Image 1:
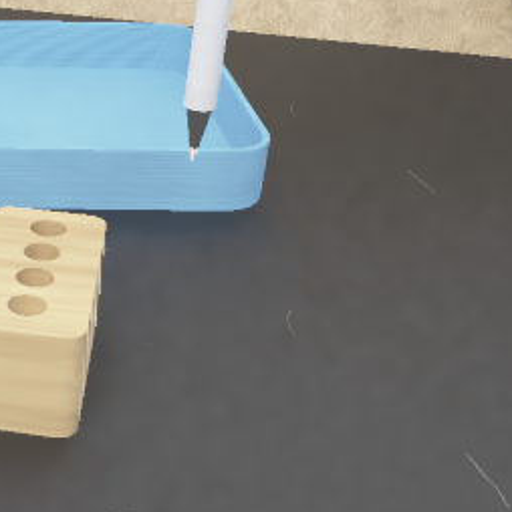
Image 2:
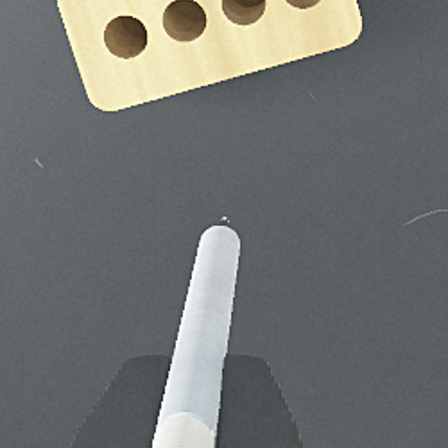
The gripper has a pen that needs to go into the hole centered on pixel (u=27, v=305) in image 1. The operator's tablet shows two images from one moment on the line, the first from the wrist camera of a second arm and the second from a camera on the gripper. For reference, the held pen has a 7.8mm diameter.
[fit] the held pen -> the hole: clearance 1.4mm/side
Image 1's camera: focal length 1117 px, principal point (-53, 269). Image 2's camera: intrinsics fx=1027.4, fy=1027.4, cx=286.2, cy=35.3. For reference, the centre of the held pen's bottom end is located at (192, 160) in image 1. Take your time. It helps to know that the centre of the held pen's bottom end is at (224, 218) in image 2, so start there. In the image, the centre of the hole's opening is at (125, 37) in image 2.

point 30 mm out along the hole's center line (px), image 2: (103, 61)
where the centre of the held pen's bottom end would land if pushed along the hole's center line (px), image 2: (234, 163)
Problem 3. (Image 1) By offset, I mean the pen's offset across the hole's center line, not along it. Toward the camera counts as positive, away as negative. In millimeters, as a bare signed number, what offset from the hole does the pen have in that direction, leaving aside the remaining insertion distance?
-15
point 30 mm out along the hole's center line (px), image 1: (33, 203)
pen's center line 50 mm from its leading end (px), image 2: (205, 326)
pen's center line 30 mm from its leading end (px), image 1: (208, 45)
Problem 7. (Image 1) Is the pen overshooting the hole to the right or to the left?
right
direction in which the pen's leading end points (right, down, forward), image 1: [-0.02, 0.87, 0.50]
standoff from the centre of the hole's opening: 39 mm
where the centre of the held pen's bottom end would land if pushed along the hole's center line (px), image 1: (173, 291)
